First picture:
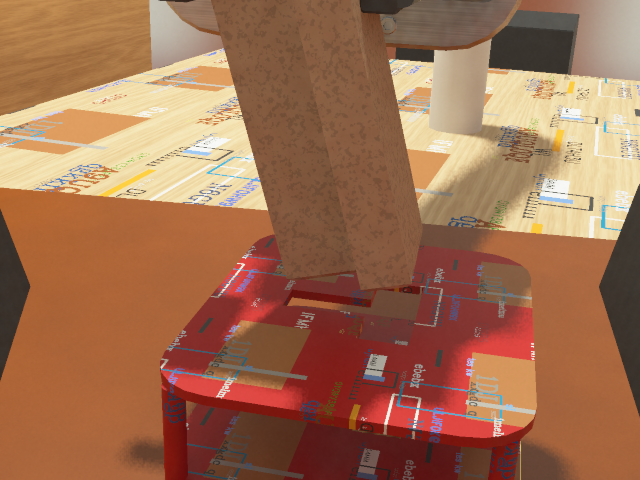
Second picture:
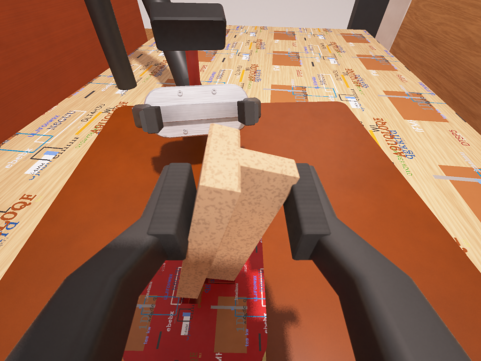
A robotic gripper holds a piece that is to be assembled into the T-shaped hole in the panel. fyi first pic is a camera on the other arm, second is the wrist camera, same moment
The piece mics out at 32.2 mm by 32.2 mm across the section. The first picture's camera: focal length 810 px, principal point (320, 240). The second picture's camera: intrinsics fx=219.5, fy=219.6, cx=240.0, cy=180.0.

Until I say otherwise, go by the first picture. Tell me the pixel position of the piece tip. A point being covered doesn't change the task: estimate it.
(353, 267)
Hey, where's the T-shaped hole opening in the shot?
(351, 305)
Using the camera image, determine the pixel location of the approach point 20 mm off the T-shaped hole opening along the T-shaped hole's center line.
(355, 230)
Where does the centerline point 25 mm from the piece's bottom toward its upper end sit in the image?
(331, 171)
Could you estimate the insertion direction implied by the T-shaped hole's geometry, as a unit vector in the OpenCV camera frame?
[-0.04, 0.93, 0.37]
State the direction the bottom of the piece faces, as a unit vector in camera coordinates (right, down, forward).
[0.23, 0.91, 0.34]
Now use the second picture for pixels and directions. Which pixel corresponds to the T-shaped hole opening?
(209, 275)
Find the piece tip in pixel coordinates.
(208, 271)
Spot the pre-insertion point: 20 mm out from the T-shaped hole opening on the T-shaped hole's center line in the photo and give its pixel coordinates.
(206, 262)
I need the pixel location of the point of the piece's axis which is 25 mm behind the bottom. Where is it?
(215, 251)
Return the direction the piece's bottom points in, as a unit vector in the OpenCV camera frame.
[-0.27, 0.69, 0.67]
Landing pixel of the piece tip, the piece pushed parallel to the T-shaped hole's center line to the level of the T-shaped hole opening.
(209, 277)
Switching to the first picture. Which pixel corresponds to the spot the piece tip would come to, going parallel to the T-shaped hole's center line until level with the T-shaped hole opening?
(351, 303)
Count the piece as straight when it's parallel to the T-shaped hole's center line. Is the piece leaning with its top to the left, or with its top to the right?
Top to the left
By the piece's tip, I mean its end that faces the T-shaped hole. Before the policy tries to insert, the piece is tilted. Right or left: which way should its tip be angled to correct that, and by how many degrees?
Left, 15 degrees
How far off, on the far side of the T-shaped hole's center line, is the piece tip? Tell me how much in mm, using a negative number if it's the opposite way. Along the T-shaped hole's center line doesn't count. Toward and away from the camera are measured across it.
1.0
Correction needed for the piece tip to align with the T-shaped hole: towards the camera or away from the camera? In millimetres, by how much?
1.0 mm towards
